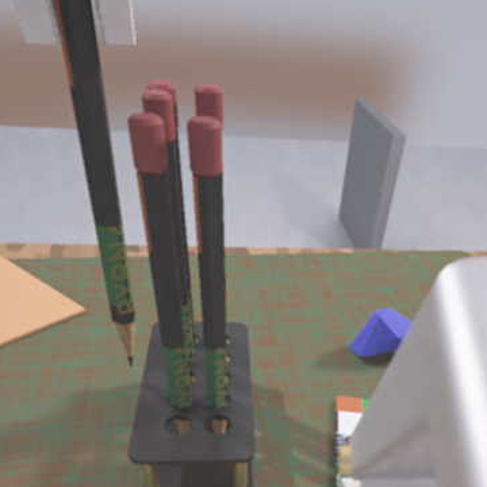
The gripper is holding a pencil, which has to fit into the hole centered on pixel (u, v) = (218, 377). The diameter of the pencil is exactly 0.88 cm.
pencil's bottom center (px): [131, 366]
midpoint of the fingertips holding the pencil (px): [83, 40]
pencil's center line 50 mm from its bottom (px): [110, 231]
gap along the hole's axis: 6 mm
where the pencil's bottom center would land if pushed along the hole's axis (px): [134, 378]

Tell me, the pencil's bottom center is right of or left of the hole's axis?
left

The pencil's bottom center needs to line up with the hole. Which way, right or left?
right

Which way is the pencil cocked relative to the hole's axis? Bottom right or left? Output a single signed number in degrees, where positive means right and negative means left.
-3
